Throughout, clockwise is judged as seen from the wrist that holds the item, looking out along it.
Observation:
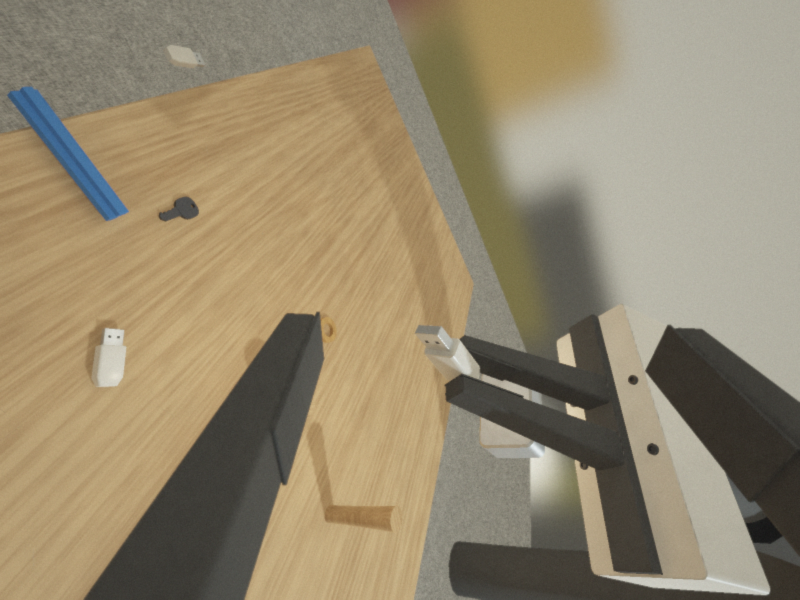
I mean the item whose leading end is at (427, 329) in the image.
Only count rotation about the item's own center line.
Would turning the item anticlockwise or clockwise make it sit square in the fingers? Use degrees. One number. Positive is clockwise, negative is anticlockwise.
17
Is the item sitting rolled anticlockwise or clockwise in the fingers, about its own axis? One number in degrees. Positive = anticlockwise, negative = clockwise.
17
